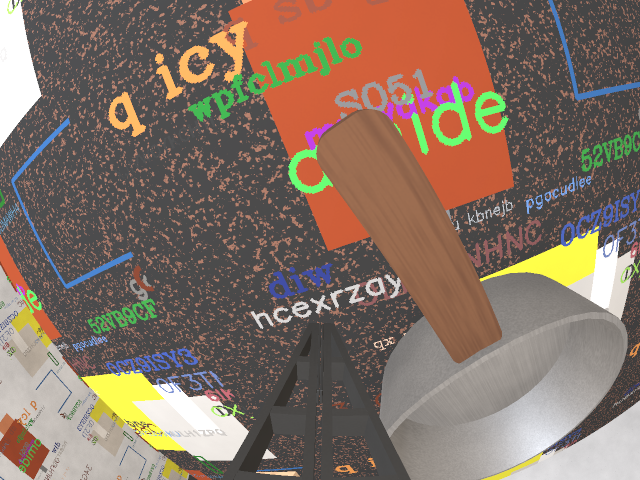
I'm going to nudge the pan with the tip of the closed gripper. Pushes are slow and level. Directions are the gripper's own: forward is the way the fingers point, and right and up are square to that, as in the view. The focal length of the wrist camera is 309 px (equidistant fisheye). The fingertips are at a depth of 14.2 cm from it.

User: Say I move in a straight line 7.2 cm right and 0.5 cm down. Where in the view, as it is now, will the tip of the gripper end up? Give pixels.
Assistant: (459, 334)

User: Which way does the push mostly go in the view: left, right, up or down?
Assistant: right

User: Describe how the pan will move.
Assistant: It slides, and turns clockwise by about 15° (seen from above).
